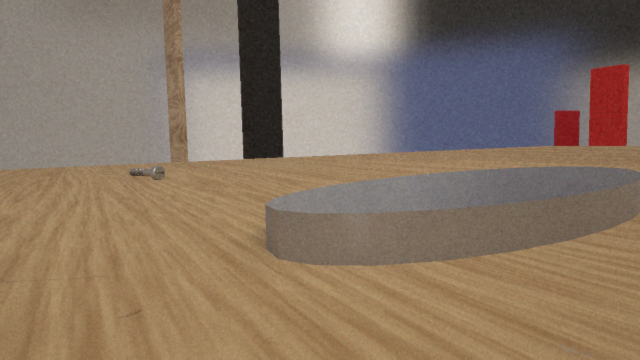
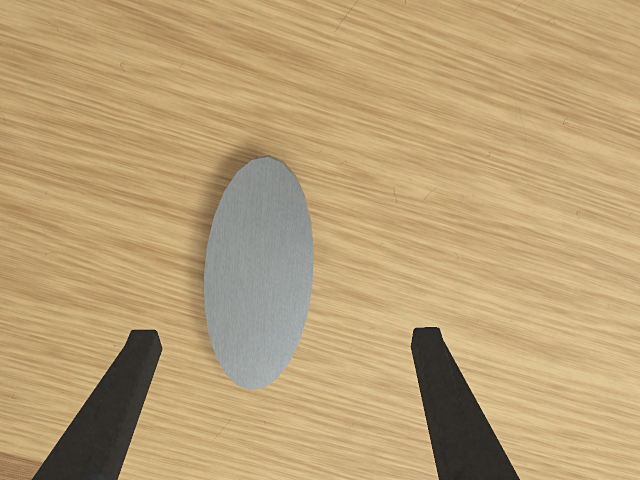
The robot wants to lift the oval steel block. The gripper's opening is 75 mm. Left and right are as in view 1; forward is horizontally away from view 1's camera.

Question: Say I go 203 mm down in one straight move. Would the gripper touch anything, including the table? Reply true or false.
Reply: true
